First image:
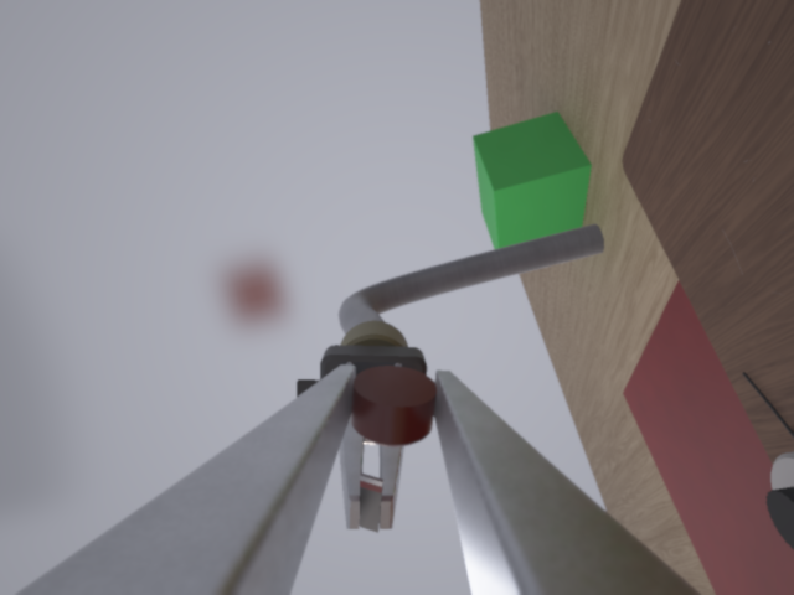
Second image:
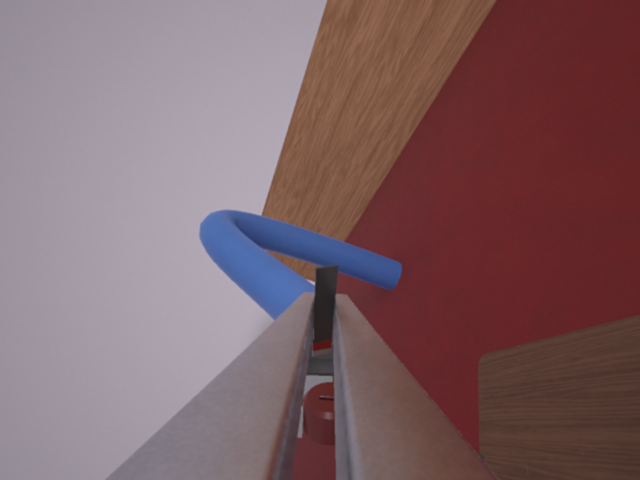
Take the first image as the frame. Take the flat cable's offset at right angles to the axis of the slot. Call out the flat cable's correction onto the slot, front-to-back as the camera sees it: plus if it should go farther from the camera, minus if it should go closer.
-1.3 mm
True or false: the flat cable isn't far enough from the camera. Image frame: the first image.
False
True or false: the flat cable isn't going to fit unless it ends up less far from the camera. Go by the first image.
True
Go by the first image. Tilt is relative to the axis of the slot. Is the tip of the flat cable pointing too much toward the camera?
Yes
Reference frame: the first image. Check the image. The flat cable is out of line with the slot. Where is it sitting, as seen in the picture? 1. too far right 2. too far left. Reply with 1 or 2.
2
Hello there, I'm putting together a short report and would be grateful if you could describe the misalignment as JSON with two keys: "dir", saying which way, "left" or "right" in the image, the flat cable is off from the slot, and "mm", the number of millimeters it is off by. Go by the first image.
{"dir": "left", "mm": 4.5}
